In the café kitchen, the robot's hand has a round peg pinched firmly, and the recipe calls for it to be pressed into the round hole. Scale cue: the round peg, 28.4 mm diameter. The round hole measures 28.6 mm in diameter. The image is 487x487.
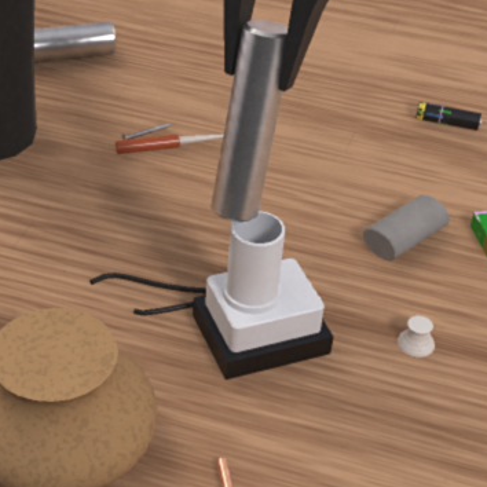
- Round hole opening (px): (257, 227)
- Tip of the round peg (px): (233, 212)
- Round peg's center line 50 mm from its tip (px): (248, 133)
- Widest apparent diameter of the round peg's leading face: 41 px
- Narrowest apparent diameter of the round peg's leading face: 17 px
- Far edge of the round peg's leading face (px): (234, 204)
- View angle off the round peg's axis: 66.1°
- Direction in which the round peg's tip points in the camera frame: [-0.15, 0.88, 0.46]
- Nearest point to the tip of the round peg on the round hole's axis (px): (258, 221)
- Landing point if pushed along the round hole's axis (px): (233, 219)
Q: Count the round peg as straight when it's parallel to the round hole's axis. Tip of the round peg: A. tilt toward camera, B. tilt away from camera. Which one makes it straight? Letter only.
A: B
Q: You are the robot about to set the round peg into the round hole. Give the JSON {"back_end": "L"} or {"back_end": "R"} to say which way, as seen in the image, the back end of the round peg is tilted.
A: {"back_end": "R"}
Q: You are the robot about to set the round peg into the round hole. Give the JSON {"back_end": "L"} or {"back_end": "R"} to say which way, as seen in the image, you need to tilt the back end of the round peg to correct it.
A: {"back_end": "L"}
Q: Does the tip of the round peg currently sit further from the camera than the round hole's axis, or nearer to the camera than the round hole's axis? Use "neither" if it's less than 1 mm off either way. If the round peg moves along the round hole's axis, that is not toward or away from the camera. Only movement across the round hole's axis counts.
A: Further
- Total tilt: 16.2°
